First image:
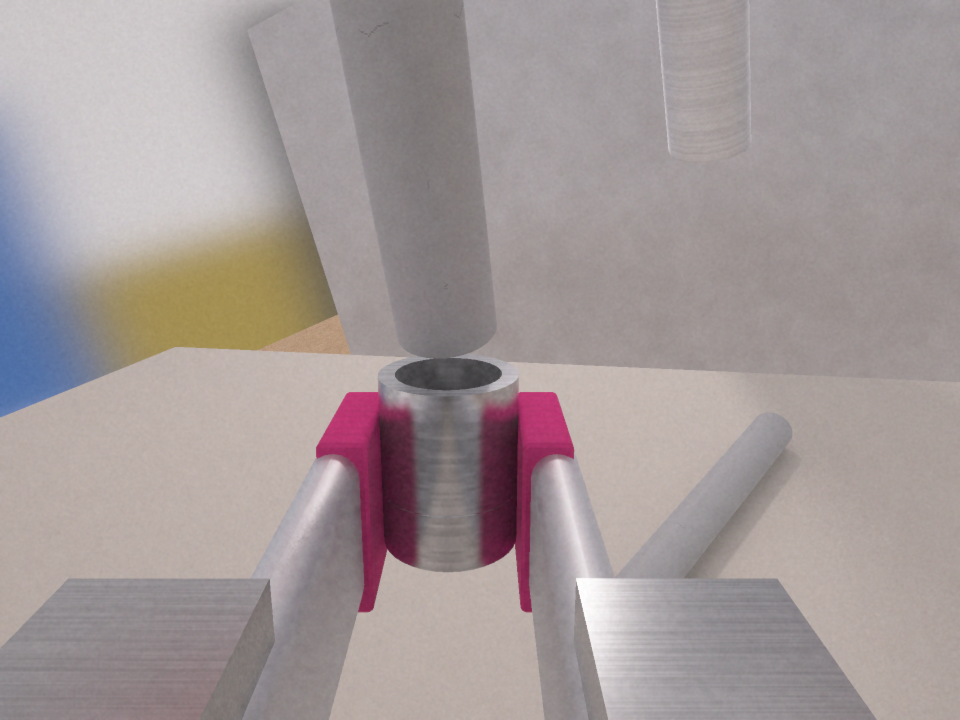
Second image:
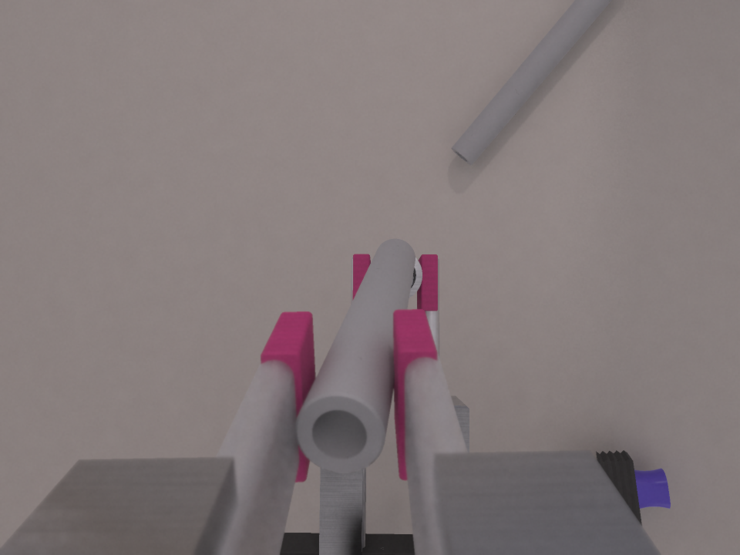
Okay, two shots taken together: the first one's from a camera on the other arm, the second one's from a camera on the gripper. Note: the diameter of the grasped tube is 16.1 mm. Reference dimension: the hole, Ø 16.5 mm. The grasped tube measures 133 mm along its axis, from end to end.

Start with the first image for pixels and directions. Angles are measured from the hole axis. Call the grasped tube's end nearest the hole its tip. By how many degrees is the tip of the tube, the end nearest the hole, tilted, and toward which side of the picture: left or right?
7° to the right

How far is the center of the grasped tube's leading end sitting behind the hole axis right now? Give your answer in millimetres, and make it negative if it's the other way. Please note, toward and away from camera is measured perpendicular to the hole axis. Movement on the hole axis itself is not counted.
6.3

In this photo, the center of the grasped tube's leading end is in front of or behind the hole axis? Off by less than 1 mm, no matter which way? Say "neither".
behind

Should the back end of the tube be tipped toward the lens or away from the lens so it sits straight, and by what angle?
Away from the lens, 19°

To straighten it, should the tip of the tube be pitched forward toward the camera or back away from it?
The tip should be pitched forward toward the camera.
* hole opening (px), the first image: x=448, y=372
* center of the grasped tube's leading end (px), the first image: x=446, y=329
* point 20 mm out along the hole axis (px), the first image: x=446, y=242
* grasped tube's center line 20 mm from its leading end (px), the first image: x=429, y=213
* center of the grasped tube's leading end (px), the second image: x=395, y=258
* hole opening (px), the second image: x=395, y=275
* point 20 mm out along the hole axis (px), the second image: x=397, y=271
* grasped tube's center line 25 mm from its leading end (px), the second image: x=390, y=274
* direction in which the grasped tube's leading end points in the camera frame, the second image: [0.12, -0.27, 0.96]
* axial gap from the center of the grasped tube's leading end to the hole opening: 5.4 mm
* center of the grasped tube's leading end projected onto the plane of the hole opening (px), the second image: x=394, y=259
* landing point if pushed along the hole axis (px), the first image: x=447, y=361

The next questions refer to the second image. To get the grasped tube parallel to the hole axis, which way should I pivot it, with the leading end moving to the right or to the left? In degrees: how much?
6° left

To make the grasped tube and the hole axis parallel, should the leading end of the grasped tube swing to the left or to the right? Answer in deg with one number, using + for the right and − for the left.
-6

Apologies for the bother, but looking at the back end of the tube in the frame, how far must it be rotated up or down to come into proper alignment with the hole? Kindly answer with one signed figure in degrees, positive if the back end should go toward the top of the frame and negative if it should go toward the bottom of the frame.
+19°

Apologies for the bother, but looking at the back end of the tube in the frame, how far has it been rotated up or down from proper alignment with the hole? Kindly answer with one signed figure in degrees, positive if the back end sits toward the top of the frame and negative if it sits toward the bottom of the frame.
-19°
